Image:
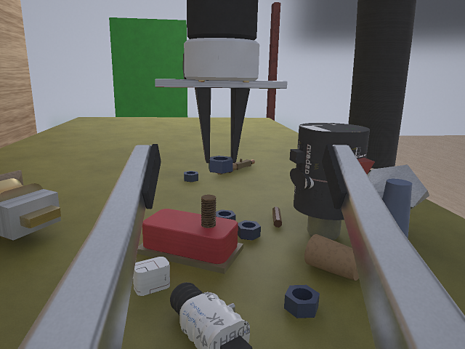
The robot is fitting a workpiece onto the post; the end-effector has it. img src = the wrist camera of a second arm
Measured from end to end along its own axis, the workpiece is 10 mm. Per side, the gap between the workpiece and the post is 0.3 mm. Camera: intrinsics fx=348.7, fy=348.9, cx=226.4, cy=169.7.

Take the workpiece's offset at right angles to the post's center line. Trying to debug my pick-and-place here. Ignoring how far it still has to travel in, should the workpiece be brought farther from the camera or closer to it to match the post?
Closer
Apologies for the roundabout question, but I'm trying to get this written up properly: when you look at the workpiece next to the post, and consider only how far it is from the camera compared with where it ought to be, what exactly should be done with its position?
Move it closer to the camera
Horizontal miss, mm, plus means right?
9 mm
